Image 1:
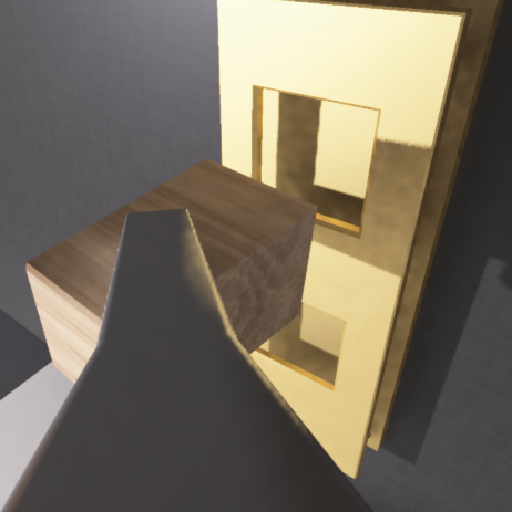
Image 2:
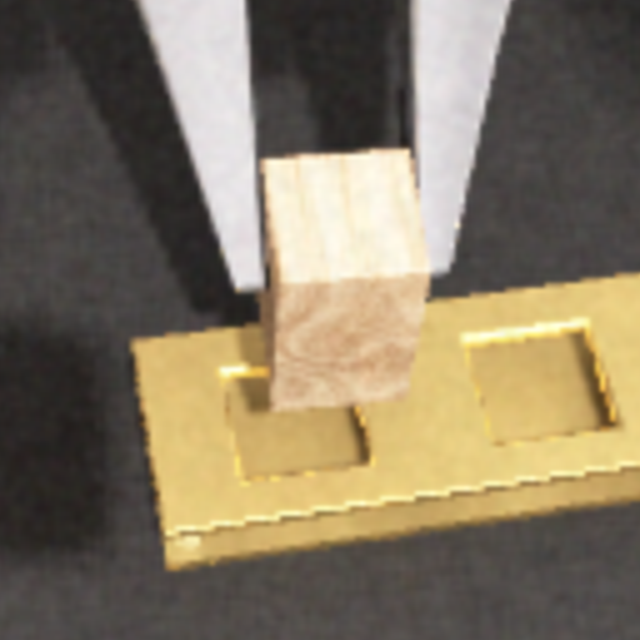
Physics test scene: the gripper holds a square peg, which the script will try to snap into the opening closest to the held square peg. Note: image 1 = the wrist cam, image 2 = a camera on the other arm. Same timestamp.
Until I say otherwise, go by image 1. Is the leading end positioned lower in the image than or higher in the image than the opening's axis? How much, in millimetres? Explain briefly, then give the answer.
Leading end at (256, 235), opening at (306, 162)
Gap along the axis ≈ 19.9 mm
Pushed straight in, it lands at (310, 192)
Its miss has a component of 26.1 px down in the image
Scale that way ≈ 4.6 px/mm
Offset = 26.1 / 4.6 = 5.7 mm
Final answer: Lower, 5.7 mm
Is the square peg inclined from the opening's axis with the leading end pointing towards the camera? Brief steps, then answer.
If it were straight, the square peg would be seen about 48° from end-on
It's seen about 50° from end-on
Its back end leans 50 - 48 = 2° away from the camera, so its leading end points towards the camera
Final answer: Yes
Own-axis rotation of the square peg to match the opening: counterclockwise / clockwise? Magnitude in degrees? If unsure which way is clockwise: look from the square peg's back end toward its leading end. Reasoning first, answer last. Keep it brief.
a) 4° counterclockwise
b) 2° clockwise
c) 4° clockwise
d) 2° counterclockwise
Across its leading end, its midline runs from (211, 212) to (307, 261)
Matched to the opening, that would run from (211, 215) to (307, 258)
So it's rolled about 4° clockwise
Final answer: a
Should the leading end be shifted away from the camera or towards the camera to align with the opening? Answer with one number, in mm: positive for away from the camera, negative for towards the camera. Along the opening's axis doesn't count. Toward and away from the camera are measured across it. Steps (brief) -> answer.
Image 1: leading end at (256, 235), opening at (306, 162)
Image 2: leading end at (331, 350), opening at (296, 415)
Let g be the gap along the axis, d the offset away from image 1's camera, and s the offset downward in image 1
s ≈ 5.7 mm
In image 1 it looks 15.7 mm out along the axis: 0.65 g + 0.76 d - 0.03 s = 15.7
In image 2 it looks 13.4 mm out along the axis: 0.55 g - 0.41 d + 0.73 s = 13.4
Solving: g = 19.8 mm, d = 4.0 mm
Final answer: -4.0
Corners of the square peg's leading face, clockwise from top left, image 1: (212, 161), (315, 206), (299, 307), (211, 257)
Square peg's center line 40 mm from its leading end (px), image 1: (107, 338)
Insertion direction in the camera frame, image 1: [0.70, -0.55, 0.45]
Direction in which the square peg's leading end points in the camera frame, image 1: [0.75, -0.52, 0.41]
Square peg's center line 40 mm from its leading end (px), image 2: (343, 231)
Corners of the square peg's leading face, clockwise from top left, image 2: (262, 302), (384, 292), (401, 398), (275, 409)
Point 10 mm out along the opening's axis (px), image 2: (297, 388)
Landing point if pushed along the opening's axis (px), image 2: (327, 405)
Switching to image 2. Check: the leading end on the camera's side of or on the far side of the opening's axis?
Far side
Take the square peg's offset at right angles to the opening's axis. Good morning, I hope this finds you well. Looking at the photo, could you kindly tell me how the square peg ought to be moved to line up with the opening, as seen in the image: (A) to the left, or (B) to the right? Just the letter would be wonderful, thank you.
A
